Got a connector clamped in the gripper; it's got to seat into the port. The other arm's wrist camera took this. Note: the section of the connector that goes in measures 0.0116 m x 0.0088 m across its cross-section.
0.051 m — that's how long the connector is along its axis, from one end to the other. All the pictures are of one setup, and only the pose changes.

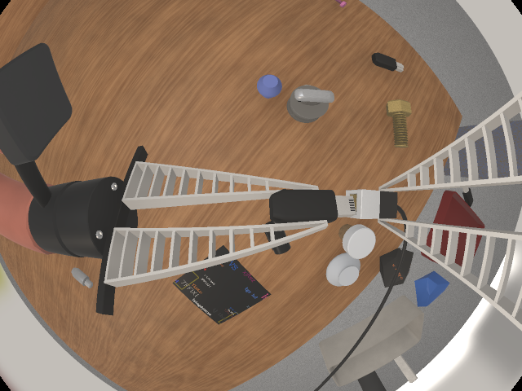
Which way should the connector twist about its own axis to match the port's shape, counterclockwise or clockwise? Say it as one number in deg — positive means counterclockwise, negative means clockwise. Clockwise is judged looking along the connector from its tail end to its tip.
-18
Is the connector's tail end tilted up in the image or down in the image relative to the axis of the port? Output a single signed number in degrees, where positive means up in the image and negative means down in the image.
-2
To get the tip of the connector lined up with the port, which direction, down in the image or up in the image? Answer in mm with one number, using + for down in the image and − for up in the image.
-1.6
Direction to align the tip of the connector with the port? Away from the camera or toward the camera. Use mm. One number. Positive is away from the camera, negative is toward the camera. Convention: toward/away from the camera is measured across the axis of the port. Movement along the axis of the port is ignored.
0.0
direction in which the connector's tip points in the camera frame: [0.99, 0.01, 0.14]

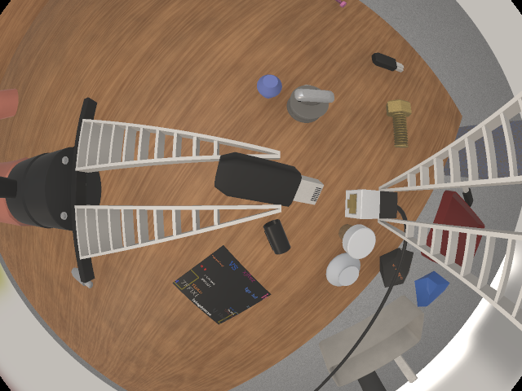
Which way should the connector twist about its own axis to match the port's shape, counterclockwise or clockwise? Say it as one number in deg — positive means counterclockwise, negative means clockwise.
30
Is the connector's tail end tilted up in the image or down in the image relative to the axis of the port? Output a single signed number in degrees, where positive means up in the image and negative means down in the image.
8
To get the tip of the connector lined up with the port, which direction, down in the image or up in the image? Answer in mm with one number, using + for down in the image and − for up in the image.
5.6
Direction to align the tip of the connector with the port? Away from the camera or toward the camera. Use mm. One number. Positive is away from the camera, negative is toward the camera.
7.2
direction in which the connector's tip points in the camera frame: [0.94, 0.17, 0.31]

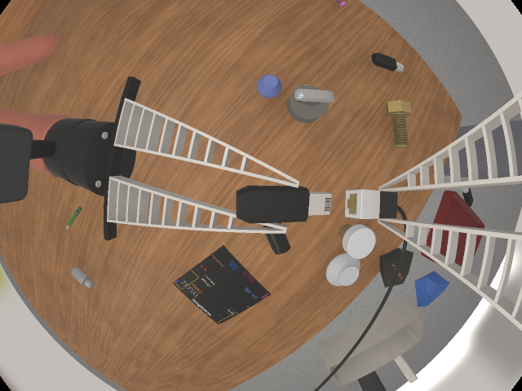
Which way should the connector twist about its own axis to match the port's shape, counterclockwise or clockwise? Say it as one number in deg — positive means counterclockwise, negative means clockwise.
11
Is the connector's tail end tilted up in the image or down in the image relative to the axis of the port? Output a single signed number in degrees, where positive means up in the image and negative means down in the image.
-3
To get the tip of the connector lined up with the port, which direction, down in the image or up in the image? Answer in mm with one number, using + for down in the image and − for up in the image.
0.0
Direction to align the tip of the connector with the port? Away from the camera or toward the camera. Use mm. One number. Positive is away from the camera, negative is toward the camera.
1.4
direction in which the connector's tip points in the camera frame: [0.98, 0.00, 0.18]

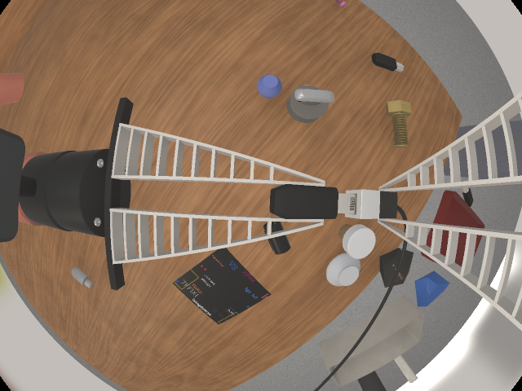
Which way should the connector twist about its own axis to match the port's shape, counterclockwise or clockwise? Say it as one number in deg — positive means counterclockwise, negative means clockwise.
0
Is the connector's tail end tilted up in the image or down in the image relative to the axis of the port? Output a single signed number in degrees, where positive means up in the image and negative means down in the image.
0
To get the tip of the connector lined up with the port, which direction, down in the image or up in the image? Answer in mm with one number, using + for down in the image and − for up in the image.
0.0
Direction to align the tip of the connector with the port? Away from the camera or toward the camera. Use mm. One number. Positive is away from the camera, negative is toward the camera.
0.0
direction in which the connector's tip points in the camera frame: [0.98, 0.05, 0.21]
